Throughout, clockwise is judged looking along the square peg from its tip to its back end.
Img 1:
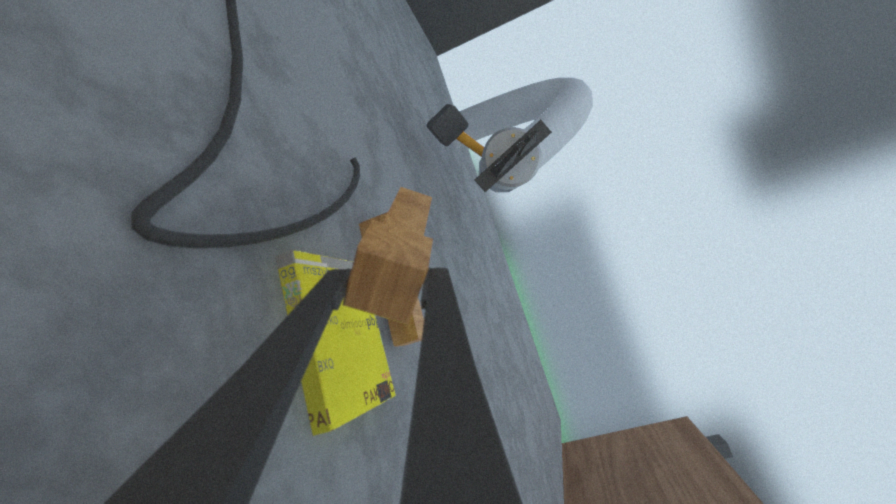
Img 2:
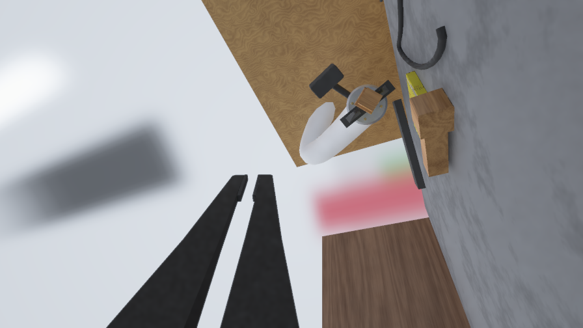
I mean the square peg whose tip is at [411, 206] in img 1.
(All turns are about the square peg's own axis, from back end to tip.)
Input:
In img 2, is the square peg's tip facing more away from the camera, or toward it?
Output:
toward
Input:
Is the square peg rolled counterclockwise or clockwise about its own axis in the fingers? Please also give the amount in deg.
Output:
20° counterclockwise
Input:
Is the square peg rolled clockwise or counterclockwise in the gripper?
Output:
counterclockwise
